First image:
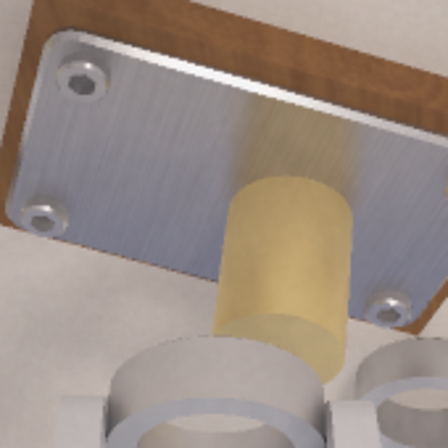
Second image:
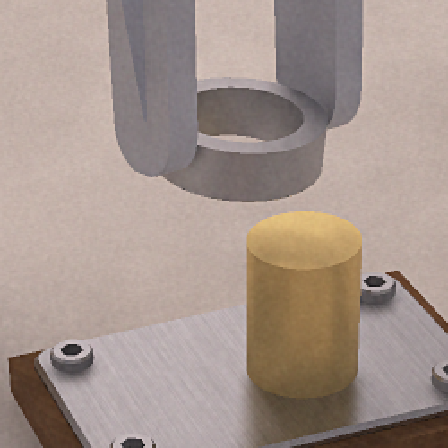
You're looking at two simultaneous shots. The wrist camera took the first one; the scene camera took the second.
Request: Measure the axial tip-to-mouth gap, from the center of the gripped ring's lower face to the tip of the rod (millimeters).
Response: 12
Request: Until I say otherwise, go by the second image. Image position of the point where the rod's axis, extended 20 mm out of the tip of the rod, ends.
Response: (306, 116)
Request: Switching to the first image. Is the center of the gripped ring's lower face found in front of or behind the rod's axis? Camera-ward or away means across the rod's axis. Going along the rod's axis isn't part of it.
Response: In front
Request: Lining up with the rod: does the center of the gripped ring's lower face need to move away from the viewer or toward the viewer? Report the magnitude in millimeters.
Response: 7 mm away
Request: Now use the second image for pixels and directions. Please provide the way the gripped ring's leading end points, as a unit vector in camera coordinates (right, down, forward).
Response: [0.00, 0.83, 0.55]
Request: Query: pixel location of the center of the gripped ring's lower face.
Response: (236, 163)
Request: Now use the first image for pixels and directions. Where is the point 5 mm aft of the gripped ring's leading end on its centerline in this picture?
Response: (215, 432)
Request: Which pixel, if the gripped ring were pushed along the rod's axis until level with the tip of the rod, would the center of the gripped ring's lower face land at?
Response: (226, 312)
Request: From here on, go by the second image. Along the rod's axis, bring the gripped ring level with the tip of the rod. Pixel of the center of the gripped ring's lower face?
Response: (236, 233)
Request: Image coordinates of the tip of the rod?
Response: (304, 239)
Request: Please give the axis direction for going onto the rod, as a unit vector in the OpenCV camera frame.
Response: [0.09, 0.82, 0.56]
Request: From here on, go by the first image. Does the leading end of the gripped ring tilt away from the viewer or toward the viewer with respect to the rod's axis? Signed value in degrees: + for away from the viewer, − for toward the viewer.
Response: -2
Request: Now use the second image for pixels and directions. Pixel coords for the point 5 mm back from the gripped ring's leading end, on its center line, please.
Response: (239, 131)
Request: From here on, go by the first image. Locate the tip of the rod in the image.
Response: (277, 354)
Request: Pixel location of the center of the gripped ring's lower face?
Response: (216, 394)
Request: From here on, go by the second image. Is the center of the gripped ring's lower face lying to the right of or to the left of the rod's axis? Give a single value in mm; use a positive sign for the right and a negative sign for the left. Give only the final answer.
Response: -10
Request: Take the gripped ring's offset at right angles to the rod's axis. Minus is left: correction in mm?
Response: 10 mm
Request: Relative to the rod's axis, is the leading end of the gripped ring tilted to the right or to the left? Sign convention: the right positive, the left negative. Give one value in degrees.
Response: -5
